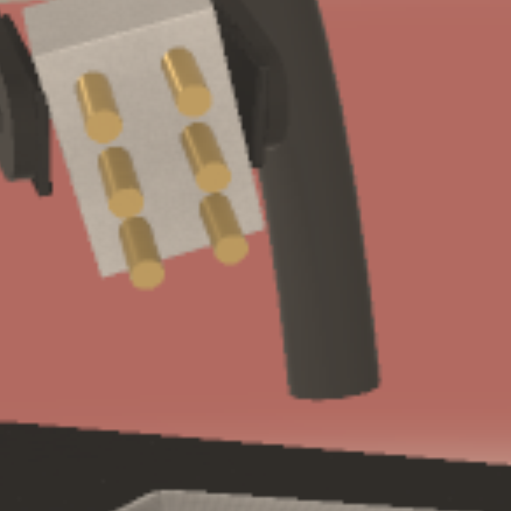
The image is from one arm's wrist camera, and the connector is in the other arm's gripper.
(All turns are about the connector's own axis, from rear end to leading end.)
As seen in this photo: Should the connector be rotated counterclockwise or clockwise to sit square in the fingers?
Clockwise
